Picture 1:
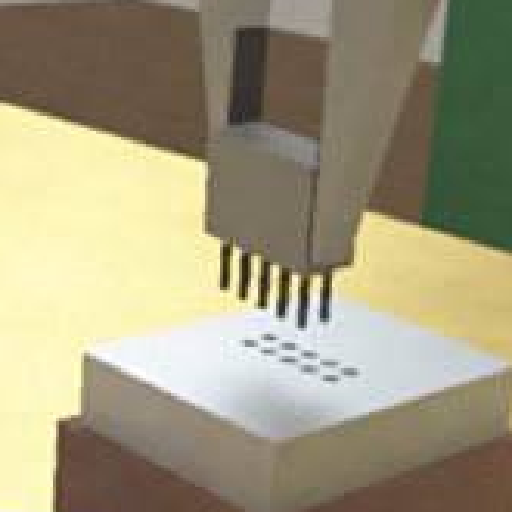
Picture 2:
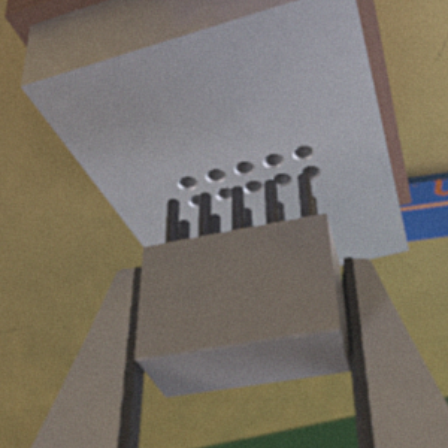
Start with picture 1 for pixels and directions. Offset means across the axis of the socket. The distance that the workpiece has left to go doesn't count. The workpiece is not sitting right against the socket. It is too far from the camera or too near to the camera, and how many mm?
Too near to the camera, by 5.1 mm.
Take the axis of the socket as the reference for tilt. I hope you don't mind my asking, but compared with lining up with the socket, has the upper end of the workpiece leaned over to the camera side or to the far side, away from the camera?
Camera side
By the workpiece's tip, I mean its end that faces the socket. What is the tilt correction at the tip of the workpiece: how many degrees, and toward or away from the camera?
3° toward the camera
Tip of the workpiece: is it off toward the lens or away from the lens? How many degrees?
Away from the lens, 3°
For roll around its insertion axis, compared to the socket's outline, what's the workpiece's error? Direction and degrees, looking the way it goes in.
Clockwise 3°
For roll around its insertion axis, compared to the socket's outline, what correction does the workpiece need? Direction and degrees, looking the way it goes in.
Counterclockwise 3°
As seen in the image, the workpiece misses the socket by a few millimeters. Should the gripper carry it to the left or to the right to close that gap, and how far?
To the right, 5.4 mm
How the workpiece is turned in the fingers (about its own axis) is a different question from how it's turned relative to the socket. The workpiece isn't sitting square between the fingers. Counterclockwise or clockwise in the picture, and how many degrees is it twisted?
Counterclockwise, 11°
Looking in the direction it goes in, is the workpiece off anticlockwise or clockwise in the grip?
anticlockwise
